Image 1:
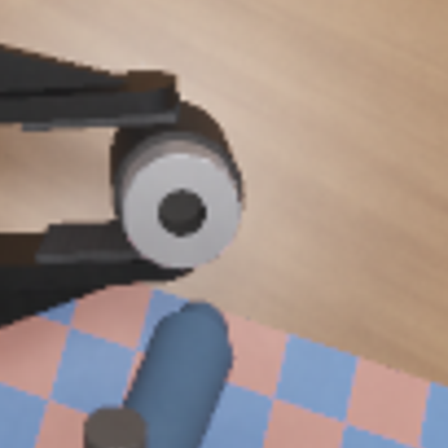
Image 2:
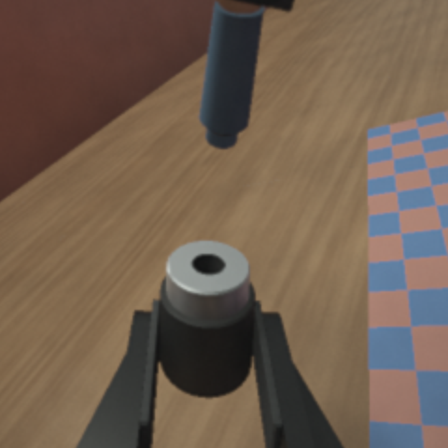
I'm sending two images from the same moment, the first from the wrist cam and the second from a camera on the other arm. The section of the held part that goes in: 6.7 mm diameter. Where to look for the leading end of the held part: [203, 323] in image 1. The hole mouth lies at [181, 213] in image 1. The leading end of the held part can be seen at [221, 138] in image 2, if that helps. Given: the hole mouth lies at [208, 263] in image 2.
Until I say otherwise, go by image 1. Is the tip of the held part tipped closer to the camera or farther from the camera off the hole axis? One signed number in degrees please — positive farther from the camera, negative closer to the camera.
-1

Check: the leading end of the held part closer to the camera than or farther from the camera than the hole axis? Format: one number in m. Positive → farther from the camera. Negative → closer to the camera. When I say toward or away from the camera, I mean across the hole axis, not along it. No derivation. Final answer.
0.002

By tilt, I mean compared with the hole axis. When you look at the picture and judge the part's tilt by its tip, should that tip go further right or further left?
The tip should go further left.

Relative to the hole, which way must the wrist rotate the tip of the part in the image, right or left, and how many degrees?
Left, 21 degrees

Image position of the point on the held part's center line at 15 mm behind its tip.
[171, 399]

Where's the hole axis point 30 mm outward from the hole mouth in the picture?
[204, 311]

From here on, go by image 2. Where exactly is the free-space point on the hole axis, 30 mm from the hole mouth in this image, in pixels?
[212, 136]

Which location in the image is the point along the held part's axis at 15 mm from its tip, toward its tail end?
[229, 78]

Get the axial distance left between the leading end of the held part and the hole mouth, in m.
0.030

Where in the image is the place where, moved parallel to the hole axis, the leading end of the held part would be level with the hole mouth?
[216, 265]

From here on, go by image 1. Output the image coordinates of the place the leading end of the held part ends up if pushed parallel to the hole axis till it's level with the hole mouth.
[181, 224]

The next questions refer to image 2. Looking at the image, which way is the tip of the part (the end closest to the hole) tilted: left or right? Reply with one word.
left

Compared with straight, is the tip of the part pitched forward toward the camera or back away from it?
The tip is pitched back away from the camera.
